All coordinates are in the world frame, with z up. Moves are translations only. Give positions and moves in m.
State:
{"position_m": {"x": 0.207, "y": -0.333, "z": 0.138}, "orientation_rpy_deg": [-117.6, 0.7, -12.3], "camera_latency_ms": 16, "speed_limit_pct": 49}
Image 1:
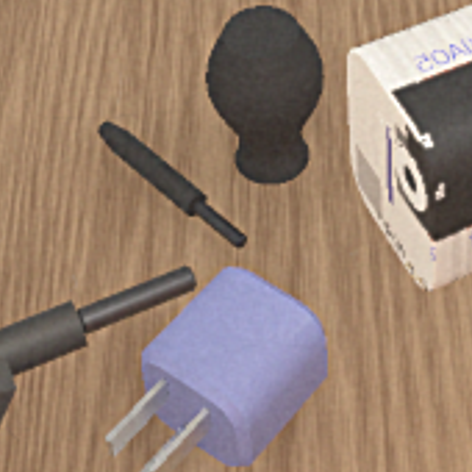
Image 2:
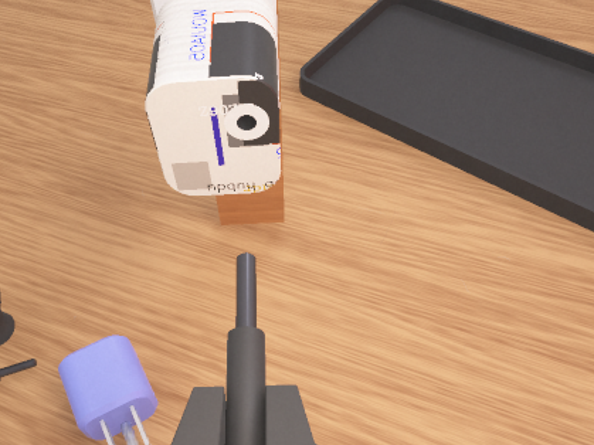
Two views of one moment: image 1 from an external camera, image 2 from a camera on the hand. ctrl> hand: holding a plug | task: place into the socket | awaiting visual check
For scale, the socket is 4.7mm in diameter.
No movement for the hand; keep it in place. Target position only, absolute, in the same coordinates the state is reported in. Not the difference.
{"x": 0.207, "y": -0.333, "z": 0.138}
